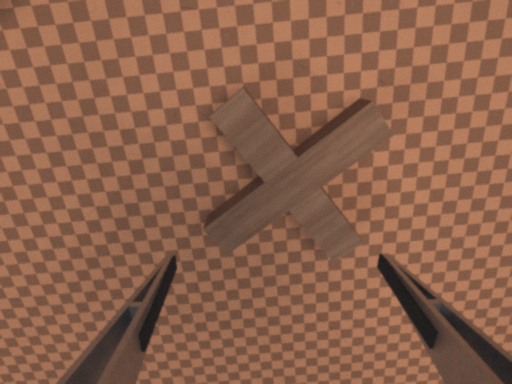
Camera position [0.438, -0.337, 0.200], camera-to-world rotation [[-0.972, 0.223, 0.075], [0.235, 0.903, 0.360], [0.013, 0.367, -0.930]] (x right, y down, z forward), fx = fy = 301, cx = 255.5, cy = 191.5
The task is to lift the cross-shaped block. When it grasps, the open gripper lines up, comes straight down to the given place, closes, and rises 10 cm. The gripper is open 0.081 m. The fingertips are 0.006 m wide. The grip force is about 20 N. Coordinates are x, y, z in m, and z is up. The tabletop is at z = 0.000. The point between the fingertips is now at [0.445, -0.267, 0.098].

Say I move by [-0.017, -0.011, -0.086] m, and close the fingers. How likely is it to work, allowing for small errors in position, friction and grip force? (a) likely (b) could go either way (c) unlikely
b

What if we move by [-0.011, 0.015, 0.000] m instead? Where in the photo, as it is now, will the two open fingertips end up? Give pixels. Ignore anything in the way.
[214, 285] and [408, 283]

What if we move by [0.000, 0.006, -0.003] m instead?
[183, 268] and [376, 267]

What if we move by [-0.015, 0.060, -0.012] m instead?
[249, 339] and [408, 337]

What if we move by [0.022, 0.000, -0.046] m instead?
[158, 220] and [305, 219]
